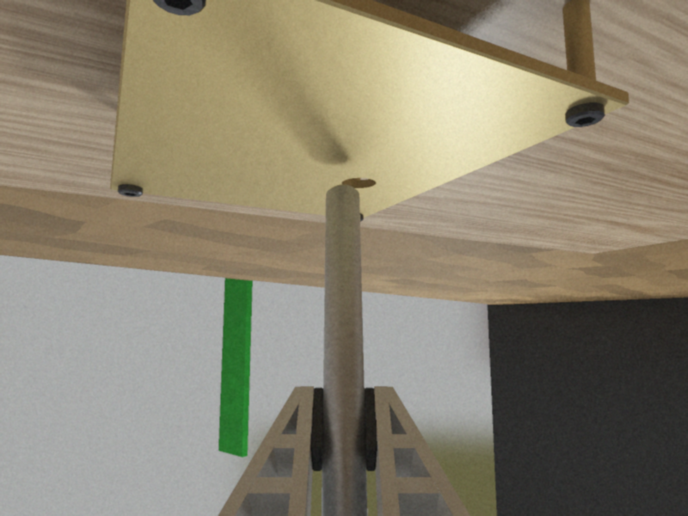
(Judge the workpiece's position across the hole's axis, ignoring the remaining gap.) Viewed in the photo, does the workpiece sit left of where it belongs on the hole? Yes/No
Yes

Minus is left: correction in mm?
4.5 mm

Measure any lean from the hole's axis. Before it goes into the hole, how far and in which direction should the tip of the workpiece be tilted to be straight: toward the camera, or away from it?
18° toward the camera

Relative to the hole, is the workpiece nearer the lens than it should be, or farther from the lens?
Nearer

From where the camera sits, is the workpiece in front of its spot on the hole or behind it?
in front
